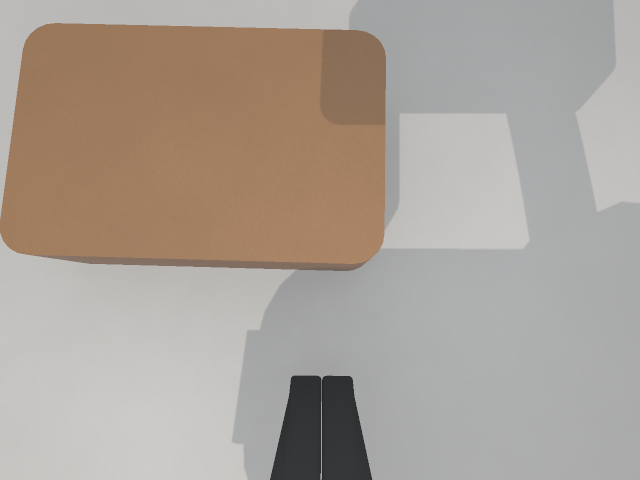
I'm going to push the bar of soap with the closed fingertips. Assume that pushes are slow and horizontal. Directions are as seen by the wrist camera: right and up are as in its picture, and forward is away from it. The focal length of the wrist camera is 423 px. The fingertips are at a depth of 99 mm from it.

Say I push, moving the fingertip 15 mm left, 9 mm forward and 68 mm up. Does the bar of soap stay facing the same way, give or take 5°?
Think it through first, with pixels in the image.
The push goes from [321, 391] to [263, 114].
In the image, it goes mostly up.
The center of mass is at [211, 156]. Projected to the push's height, it's at [214, 160].
The push's line passes right of the center of mass.
Pushing up, right of the center of mass, turns it counterclockwise.
Answer: No.

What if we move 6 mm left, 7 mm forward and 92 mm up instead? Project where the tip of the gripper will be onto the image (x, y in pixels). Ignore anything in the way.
[295, 15]

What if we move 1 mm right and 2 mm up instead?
[326, 382]
